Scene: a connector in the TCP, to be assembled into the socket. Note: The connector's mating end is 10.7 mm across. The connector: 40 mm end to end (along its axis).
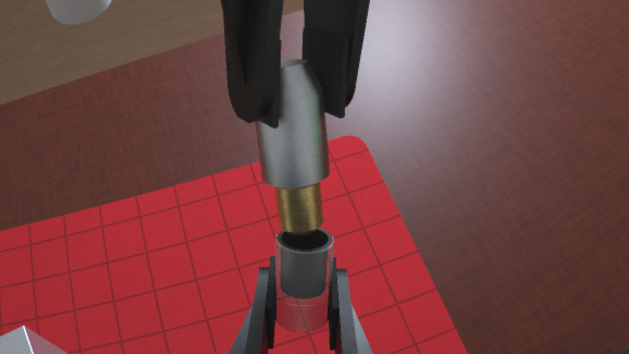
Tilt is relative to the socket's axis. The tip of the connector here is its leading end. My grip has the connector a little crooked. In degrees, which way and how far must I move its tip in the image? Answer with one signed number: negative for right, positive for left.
8°
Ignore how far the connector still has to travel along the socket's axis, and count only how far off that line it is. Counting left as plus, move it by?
-1 mm
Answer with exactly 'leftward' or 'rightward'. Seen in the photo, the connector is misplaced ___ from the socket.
leftward
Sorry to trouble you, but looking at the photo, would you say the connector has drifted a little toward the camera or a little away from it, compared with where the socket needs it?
away
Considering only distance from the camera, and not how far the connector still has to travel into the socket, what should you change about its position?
Move it closer to the camera
